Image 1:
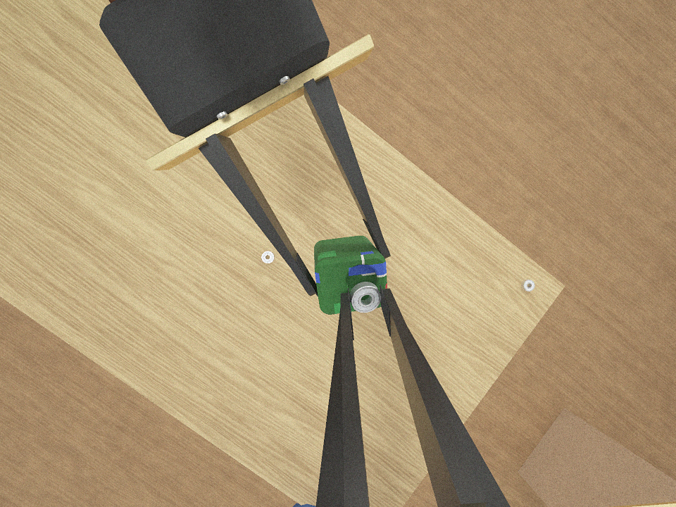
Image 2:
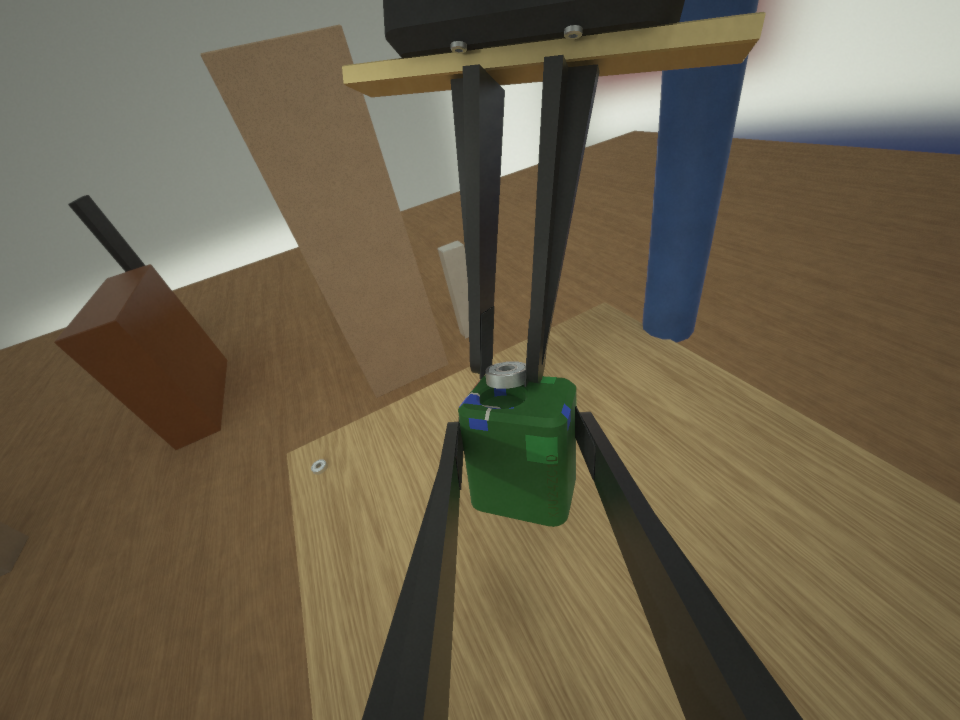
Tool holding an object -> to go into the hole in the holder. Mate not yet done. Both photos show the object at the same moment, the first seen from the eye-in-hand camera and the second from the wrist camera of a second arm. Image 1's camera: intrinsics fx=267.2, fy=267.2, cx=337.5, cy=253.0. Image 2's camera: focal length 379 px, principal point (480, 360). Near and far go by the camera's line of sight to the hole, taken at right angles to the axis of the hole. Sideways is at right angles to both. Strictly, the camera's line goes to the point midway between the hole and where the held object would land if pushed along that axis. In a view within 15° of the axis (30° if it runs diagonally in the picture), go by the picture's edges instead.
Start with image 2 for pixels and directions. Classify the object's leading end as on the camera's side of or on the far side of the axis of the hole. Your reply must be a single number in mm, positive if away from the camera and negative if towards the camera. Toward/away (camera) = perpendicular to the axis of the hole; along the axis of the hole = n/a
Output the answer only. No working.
+8.5

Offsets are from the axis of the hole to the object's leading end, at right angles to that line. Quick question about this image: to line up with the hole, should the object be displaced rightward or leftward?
It should be displaced leftward.

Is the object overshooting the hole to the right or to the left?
right

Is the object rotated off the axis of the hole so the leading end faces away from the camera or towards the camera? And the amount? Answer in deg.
7 deg towards

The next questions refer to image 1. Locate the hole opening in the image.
(362, 279)

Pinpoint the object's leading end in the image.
(363, 295)

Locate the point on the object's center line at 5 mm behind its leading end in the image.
(366, 299)

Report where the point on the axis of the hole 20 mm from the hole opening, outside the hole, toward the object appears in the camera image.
(368, 294)

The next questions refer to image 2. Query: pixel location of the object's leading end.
(507, 380)

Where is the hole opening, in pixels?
(502, 395)

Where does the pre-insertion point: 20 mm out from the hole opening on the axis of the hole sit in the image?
(498, 349)

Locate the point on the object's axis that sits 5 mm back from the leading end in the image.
(506, 369)

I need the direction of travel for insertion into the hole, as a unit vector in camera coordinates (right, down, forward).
[0.10, 0.91, 0.41]

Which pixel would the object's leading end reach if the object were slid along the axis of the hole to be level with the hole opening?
(508, 384)

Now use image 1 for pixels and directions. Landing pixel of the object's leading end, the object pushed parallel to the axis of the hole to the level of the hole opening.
(363, 293)

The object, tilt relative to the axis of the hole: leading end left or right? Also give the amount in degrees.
2 deg left

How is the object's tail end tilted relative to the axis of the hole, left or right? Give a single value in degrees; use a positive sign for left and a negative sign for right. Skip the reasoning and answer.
-2

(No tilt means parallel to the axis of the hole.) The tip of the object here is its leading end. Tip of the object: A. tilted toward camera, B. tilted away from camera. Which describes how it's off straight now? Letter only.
A

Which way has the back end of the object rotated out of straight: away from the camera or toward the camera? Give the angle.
Away from the camera, 7°
